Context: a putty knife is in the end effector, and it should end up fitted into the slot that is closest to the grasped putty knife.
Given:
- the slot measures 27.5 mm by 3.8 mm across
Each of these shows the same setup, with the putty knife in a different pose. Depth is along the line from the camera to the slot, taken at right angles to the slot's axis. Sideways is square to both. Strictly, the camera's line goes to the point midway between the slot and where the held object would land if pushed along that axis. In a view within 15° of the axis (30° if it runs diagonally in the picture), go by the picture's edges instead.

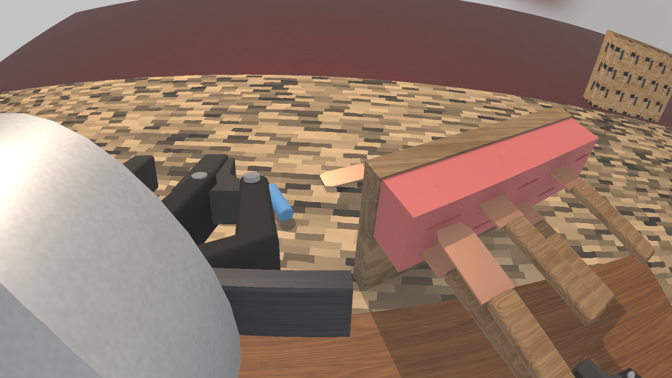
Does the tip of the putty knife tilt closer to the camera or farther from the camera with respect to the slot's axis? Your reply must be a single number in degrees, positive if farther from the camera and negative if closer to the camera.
+3
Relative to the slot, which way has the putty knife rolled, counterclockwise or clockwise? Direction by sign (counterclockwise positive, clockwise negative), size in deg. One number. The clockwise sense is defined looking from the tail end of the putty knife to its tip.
0
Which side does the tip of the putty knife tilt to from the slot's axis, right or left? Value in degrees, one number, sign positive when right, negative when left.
+3
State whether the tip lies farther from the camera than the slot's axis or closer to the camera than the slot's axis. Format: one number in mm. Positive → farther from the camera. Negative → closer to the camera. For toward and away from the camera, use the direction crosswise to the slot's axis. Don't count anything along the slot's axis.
+0.3
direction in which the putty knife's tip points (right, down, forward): [-0.37, -0.65, 0.67]

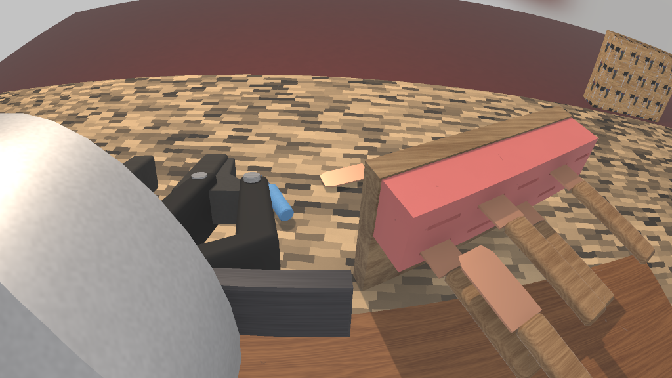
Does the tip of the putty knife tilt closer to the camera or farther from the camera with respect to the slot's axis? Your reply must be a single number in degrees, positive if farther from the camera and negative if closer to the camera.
0
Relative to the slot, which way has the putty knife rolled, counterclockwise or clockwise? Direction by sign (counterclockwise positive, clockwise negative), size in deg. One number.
0
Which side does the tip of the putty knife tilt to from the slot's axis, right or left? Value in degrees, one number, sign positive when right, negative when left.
0
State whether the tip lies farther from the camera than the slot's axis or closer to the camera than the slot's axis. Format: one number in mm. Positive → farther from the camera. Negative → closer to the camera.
0.0
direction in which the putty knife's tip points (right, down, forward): [-0.43, -0.63, 0.64]

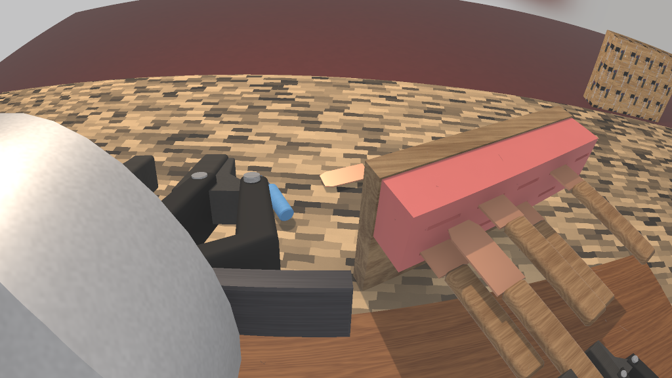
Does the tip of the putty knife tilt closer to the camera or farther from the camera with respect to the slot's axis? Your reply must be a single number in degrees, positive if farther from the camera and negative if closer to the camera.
-1
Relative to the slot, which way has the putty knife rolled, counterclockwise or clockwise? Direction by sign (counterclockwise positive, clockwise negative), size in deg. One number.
0
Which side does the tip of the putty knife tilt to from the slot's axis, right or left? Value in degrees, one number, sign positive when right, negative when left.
0
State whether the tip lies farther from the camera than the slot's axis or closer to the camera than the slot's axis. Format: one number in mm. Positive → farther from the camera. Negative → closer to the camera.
+14.3
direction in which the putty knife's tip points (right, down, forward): [-0.45, -0.64, 0.63]

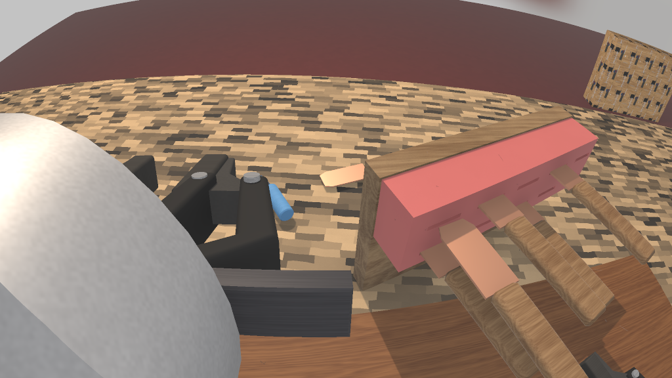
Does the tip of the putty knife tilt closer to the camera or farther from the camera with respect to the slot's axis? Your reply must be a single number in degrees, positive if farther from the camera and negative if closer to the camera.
+4
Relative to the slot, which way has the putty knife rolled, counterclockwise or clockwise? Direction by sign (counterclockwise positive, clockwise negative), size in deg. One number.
+2
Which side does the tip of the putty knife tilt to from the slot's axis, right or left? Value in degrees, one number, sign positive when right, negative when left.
+2
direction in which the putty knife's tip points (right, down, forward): [-0.37, -0.62, 0.69]

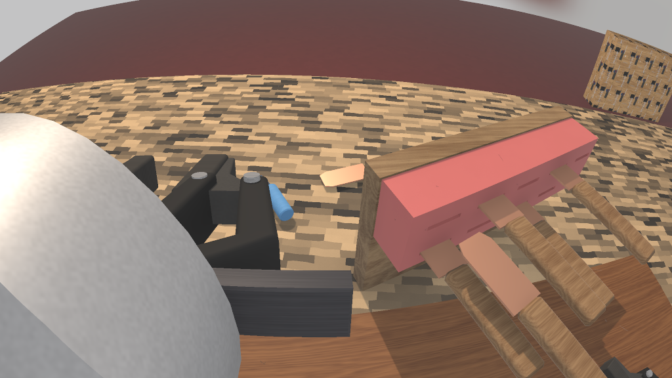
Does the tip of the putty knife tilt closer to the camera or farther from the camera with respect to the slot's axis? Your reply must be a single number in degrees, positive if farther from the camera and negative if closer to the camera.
-5
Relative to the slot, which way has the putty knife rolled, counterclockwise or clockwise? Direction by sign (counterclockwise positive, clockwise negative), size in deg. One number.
0
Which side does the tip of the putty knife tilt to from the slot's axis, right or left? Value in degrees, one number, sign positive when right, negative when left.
-1
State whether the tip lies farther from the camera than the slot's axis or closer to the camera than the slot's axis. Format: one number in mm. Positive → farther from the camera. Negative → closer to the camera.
+4.2
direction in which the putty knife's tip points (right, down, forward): [-0.49, -0.65, 0.58]

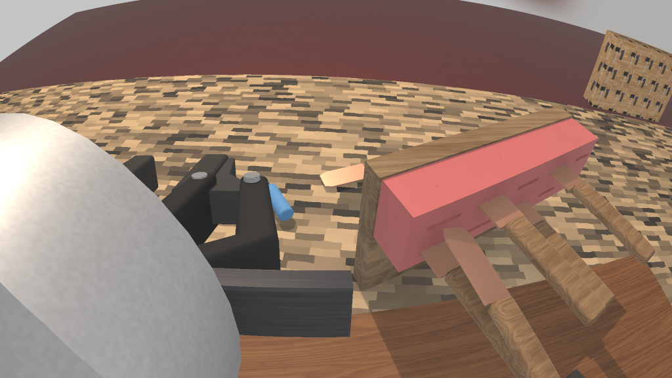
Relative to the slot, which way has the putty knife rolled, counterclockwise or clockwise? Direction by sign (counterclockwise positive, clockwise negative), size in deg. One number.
-21
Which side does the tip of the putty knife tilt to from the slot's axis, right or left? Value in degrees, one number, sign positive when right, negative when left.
+7
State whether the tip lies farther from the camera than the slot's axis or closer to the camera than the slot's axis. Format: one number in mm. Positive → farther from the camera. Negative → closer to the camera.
+2.0
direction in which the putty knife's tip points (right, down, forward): [-0.34, -0.70, 0.63]
